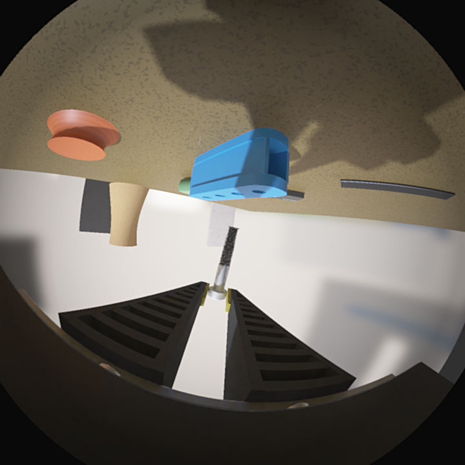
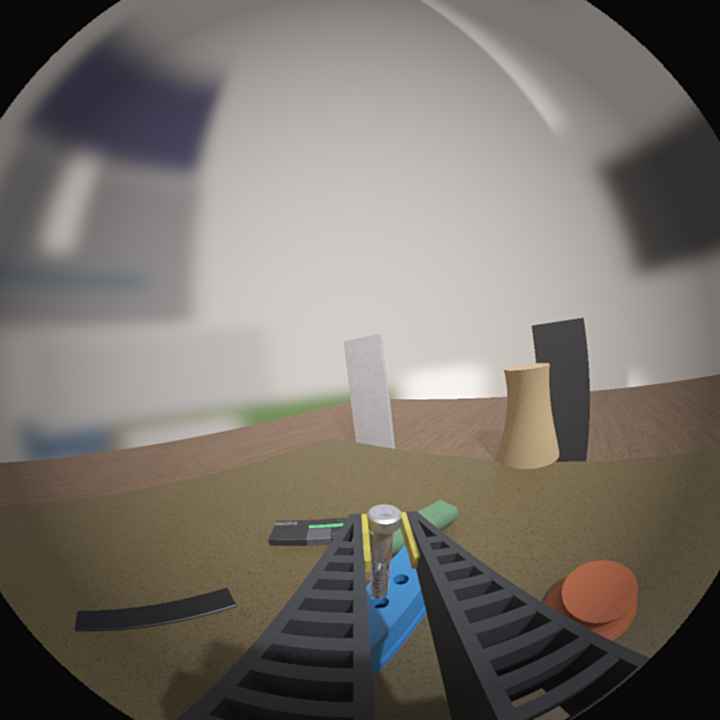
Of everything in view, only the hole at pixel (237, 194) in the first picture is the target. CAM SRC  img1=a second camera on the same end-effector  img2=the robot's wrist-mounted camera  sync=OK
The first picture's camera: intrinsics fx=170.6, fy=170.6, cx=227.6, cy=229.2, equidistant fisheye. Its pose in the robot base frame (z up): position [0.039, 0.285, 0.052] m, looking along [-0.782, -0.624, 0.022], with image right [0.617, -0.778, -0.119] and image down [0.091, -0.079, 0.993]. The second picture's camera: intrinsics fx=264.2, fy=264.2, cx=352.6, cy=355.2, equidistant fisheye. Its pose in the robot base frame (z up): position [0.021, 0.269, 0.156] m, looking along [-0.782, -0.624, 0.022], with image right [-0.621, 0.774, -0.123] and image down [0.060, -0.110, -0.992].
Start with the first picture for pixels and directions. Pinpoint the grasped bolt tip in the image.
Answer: (233, 226)
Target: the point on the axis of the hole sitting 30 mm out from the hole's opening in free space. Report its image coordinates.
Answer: (232, 235)
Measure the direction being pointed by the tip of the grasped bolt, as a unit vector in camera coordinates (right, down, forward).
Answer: [0.24, -0.97, 0.00]
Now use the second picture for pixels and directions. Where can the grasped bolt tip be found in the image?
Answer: (378, 593)
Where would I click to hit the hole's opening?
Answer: (380, 602)
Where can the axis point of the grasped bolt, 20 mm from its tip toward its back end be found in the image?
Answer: (381, 565)
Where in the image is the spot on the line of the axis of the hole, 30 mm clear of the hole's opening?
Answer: (375, 567)
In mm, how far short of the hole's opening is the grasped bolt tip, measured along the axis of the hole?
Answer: 23.8 mm
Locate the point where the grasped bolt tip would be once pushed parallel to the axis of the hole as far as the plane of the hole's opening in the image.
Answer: (382, 619)
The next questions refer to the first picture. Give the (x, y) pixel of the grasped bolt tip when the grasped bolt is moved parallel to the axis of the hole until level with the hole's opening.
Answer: (238, 190)
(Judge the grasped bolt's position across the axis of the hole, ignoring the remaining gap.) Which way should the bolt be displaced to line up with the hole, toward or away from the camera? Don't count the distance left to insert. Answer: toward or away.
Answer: away
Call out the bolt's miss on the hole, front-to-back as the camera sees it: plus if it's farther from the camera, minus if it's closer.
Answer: -12.2 mm
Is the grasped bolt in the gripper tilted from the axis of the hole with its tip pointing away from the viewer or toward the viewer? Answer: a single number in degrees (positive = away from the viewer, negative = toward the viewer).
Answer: 1
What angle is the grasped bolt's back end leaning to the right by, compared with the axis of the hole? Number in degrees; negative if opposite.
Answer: -7
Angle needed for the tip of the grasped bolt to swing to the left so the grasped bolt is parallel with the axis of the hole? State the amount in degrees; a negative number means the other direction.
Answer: 7
